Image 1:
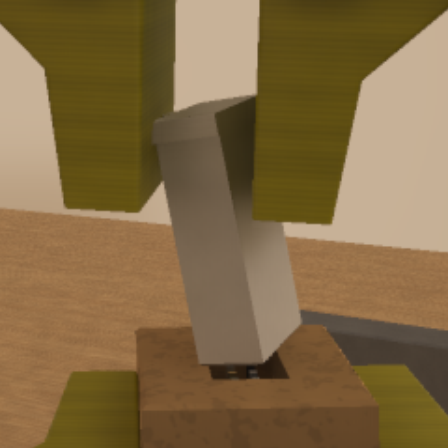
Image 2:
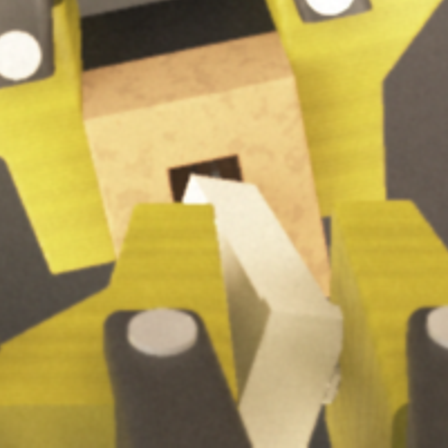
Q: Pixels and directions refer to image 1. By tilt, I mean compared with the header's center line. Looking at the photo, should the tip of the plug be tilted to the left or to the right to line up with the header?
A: To the left.
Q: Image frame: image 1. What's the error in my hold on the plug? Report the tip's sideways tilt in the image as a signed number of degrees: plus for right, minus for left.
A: 10°
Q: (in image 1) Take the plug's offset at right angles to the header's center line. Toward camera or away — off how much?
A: 1 mm away from the camera.
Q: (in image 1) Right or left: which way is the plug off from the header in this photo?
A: It's off to the right.
